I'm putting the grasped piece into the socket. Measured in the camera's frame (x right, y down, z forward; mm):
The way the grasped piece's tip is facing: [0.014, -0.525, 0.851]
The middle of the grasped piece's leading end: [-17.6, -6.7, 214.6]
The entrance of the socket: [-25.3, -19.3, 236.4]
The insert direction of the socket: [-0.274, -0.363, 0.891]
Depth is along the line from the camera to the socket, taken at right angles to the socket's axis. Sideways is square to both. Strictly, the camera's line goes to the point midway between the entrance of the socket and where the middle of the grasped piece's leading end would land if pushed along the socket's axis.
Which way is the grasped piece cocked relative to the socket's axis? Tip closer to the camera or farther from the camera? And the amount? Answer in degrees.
Closer, 1°
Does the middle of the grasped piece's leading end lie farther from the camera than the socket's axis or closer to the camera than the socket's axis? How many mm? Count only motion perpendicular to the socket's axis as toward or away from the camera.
Farther, 3.3 mm
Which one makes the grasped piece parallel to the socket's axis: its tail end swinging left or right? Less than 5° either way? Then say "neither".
Right
